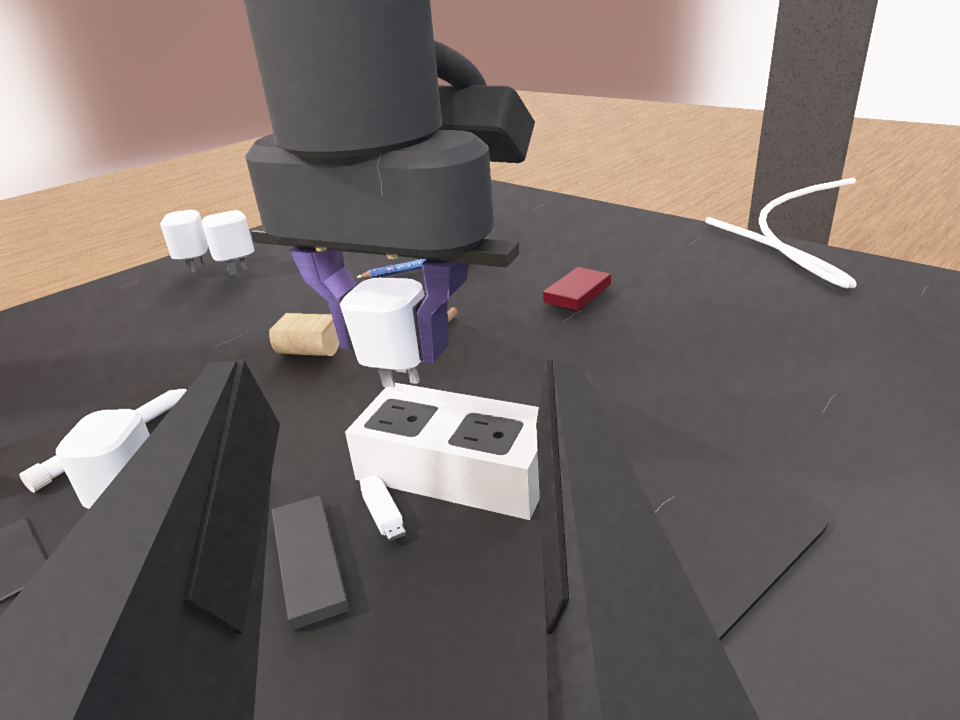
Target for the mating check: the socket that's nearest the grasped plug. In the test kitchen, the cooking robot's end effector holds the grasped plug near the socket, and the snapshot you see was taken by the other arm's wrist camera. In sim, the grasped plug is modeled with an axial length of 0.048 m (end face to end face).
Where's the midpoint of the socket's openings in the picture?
(401, 416)

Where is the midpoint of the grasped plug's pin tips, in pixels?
(404, 380)

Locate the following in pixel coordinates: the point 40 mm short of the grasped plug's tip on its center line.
(384, 308)

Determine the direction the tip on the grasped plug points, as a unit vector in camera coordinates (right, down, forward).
[0.17, 0.83, 0.53]

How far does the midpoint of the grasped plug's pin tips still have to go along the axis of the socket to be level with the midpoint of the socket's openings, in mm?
14.8 mm

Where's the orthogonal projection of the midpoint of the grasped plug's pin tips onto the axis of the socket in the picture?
(397, 391)

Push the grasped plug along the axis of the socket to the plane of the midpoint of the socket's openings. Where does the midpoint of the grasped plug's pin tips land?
(408, 405)

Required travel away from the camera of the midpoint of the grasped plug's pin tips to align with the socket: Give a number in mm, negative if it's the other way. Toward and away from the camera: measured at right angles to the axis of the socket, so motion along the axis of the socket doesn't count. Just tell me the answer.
-8.6

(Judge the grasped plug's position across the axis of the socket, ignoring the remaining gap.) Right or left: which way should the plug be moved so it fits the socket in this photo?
left

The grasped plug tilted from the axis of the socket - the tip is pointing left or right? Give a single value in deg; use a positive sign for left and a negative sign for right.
-6

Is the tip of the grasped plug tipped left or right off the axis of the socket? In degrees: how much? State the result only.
right, 6°

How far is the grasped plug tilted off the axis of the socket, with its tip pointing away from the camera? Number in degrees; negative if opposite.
+1

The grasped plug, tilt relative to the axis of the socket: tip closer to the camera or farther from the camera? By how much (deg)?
farther, 1°
